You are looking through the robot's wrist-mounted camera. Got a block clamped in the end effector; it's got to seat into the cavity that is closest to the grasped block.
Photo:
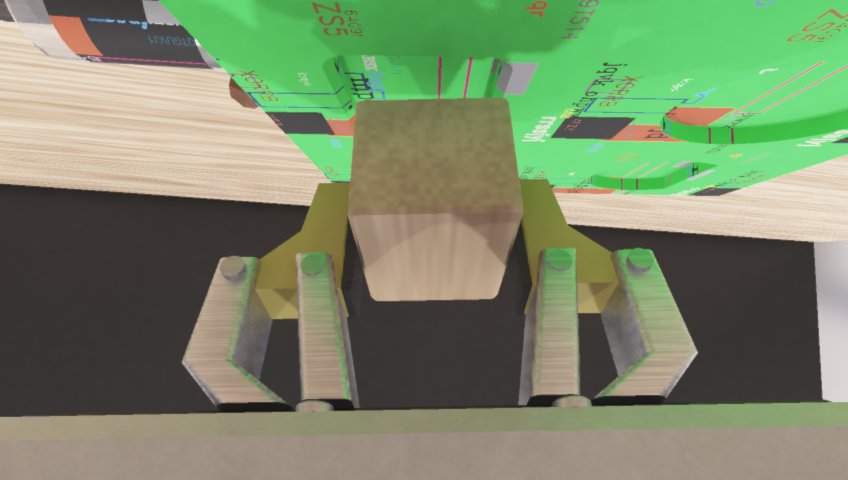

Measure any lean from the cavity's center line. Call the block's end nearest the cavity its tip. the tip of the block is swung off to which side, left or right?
left
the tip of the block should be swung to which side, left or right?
right
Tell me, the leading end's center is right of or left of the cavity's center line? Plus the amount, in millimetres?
Right, 3 mm
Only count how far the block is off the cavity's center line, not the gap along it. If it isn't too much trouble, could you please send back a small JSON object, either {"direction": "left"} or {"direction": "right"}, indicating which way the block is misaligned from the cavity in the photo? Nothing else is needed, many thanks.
{"direction": "right"}
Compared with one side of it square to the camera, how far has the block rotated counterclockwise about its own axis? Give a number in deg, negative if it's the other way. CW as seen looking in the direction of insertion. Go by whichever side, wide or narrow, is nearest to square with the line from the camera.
-1
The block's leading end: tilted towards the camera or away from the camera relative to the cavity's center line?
Away
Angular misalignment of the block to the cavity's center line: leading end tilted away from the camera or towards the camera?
Away
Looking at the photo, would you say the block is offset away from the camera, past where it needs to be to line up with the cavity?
No
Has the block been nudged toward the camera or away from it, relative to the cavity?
Toward it
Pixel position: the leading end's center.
(431, 161)
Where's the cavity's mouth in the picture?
(419, 104)
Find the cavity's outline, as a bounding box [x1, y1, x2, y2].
[327, 59, 506, 135]
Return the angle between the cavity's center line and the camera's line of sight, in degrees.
69 degrees
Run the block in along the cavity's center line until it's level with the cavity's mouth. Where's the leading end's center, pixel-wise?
(433, 99)
